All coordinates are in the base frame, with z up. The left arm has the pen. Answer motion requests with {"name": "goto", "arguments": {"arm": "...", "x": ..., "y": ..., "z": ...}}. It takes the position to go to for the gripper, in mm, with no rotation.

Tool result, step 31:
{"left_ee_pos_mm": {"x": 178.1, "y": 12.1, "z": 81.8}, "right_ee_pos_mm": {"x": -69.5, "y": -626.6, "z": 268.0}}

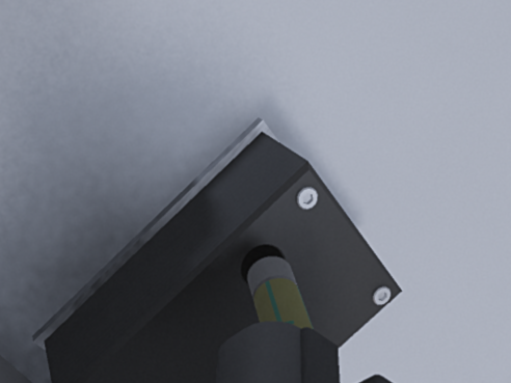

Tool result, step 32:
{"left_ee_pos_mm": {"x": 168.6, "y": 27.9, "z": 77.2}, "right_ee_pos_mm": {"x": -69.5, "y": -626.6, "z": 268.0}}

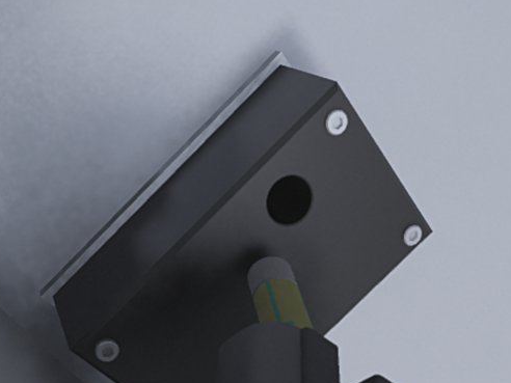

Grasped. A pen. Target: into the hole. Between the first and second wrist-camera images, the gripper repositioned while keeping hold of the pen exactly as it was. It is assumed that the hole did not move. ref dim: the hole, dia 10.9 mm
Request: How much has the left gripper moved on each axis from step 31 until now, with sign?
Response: {"x": -9.5, "y": 15.8, "z": -4.6}
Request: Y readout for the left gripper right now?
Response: 27.9 mm
